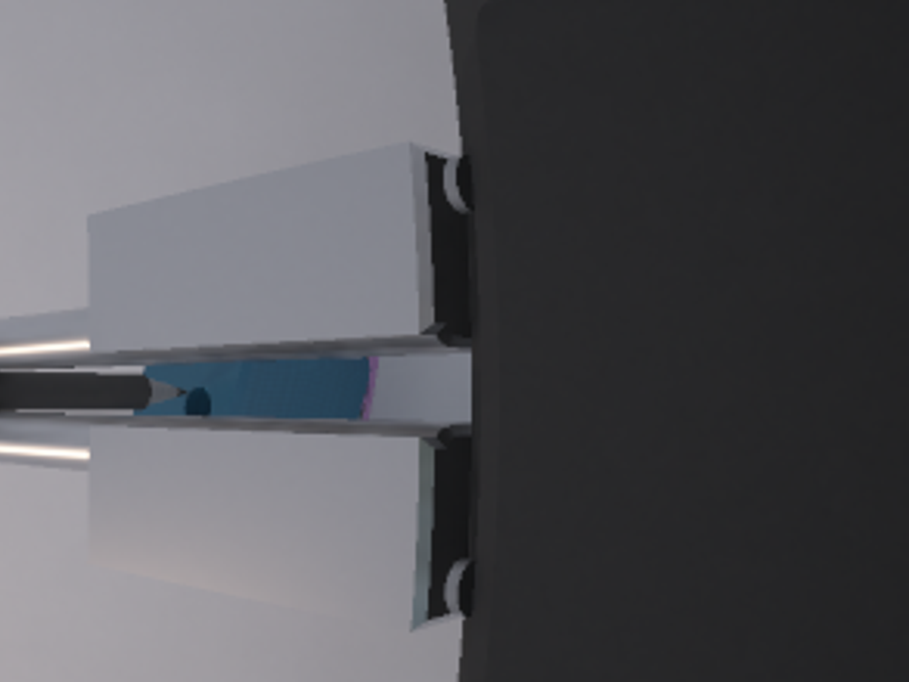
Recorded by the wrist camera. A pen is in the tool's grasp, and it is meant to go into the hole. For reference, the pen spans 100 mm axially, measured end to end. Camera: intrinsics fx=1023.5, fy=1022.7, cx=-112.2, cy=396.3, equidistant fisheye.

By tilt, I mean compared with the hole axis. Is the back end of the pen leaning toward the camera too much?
Yes
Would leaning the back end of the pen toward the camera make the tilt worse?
Yes
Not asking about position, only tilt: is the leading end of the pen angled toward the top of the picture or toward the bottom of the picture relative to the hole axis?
up
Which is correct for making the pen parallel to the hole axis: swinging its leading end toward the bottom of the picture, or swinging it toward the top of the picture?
down
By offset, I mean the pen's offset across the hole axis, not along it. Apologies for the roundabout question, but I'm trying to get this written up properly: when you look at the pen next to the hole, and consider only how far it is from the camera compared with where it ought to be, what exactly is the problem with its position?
It's too far from the camera
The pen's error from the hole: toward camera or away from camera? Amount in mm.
Away from camera, 2 mm.
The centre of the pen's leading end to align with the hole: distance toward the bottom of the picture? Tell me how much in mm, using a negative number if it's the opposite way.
3
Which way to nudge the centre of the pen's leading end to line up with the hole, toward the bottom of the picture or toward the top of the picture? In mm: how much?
down, 3 mm
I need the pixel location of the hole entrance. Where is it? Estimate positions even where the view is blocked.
(196, 407)
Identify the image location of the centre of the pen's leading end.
(185, 392)
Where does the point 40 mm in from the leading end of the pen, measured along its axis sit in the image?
(23, 391)
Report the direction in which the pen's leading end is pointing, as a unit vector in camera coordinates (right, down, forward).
[0.90, 0.00, 0.44]
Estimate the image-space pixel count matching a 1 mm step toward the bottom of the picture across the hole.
4.9
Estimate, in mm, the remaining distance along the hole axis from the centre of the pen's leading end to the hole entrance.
2 mm
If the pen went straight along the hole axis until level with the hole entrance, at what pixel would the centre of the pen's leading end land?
(192, 392)
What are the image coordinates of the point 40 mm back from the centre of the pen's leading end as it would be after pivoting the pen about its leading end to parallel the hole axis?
(19, 379)
